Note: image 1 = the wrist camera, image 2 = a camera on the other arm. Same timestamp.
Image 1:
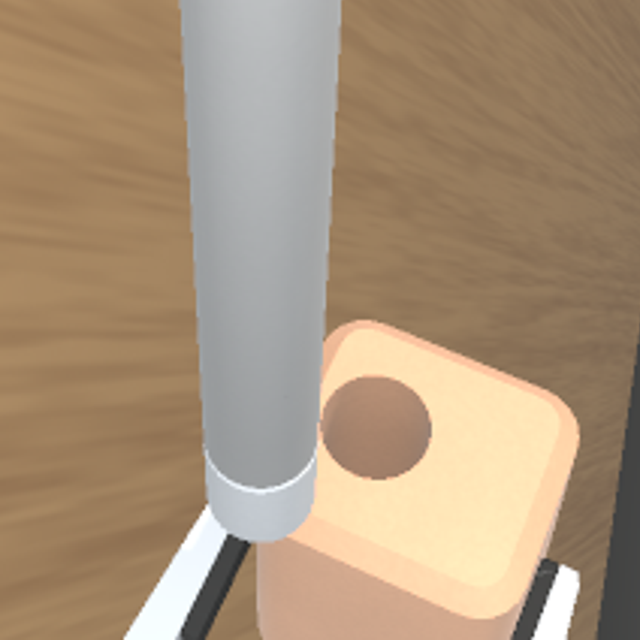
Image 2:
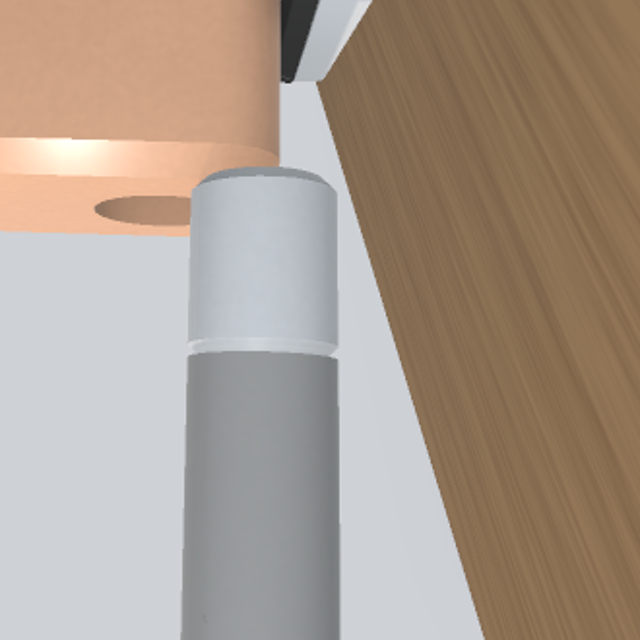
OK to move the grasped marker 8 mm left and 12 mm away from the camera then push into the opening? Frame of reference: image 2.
Yes. It's already straight, so go ahead.
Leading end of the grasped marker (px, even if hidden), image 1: (261, 493)
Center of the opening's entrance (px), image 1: (376, 426)
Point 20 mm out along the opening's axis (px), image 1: (385, 334)
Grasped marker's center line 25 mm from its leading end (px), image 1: (260, 379)
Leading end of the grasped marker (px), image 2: (263, 182)
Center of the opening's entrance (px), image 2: (161, 211)
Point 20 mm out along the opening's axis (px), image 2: (154, 441)
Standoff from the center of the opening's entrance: 0 mm
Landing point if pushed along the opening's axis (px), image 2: (263, 179)
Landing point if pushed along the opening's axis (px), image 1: (261, 494)
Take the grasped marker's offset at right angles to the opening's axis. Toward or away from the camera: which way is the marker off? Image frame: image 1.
Toward the camera
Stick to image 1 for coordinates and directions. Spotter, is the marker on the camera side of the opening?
Yes
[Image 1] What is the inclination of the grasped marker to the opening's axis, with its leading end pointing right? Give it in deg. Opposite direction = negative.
0
